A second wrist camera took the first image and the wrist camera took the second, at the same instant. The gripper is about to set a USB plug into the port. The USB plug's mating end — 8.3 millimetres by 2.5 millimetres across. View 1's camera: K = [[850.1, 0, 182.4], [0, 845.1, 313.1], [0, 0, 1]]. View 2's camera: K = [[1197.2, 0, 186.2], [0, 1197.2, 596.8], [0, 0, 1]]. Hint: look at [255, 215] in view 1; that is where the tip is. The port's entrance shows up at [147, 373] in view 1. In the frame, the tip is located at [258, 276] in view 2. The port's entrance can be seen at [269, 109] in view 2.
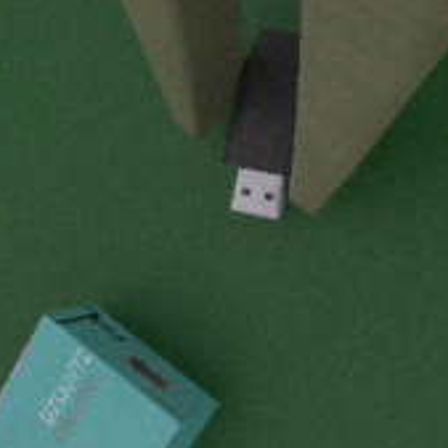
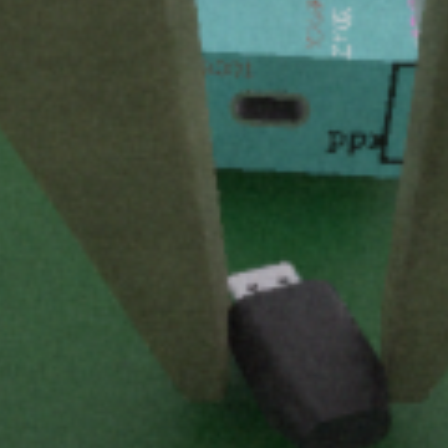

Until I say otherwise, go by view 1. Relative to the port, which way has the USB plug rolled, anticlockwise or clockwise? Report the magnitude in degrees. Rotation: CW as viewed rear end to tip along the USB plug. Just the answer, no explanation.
Anticlockwise, 4°
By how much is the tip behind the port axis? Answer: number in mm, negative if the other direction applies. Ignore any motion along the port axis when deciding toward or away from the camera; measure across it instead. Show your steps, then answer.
View 1: tip at [255, 215], port at [147, 373]
View 2: tip at [258, 276], port at [269, 109]
Let g be the gap along the axis, d the offset away from view 1's camera, and s the offset to the right in view 1
s ≈ 1.2 mm
In view 1 it looks 29.8 mm out along the axis: 0.91 g + 0.4 d = 29.8
In view 2 it looks 17.9 mm out along the axis: 0.45 g + 0.85 d + 0.27 s = 17.9
Solving: g = 30.8 mm, d = 4.4 mm
Answer: +4.4
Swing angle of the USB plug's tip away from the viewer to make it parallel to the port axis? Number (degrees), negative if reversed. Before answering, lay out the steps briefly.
If it were straight, the USB plug would be seen about 79° from end-on
It's seen about 87° from end-on
Its rear end leans 87 - 79 = 8° away from the viewer, so its tip points toward the viewer
Answer: +8
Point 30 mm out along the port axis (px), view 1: [243, 219]
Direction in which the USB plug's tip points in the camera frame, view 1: [-0.19, 0.96, 0.18]
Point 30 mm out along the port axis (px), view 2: [259, 238]
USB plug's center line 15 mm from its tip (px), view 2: [304, 357]
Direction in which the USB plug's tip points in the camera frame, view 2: [-0.29, -0.74, 0.61]
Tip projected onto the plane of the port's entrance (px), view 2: [268, 142]
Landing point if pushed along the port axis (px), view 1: [159, 367]
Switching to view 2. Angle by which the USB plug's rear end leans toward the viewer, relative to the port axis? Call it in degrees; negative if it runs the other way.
-1
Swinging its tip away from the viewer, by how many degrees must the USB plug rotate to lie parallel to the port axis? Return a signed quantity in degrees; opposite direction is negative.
+1
